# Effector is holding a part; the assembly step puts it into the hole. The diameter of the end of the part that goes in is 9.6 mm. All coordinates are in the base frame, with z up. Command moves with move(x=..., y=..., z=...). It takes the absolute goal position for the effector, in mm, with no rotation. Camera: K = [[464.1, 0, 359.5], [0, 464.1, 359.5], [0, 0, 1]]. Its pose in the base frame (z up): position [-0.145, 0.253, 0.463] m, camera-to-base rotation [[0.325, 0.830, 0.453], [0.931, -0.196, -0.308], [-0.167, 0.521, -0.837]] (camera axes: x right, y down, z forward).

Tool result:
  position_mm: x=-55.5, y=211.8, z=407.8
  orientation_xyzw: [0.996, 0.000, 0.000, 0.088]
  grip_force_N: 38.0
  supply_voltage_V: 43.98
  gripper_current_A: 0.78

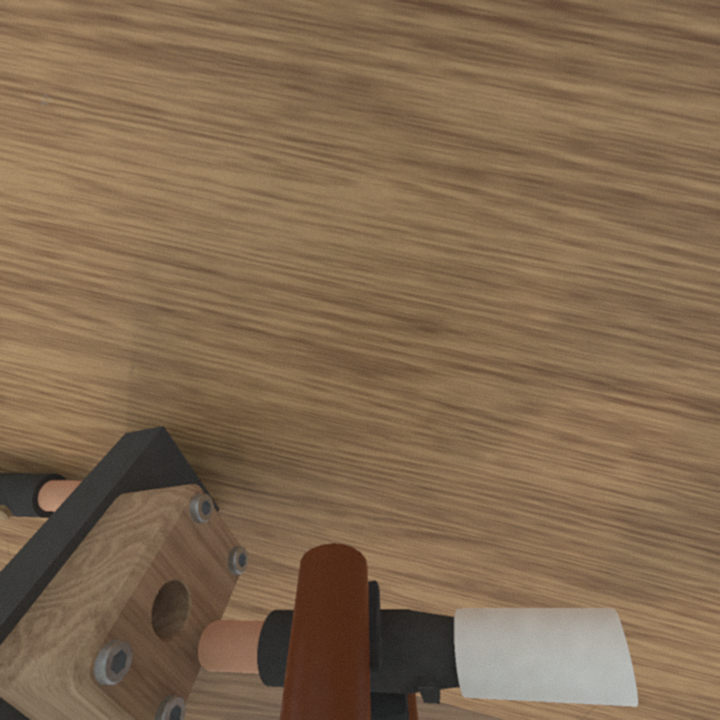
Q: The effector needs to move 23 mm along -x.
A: move(x=-78.5, y=211.8, z=407.8)

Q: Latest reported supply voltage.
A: 43.98 V

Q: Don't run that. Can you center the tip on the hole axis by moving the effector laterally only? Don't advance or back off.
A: move(x=-69.4, y=211.8, z=407.9)
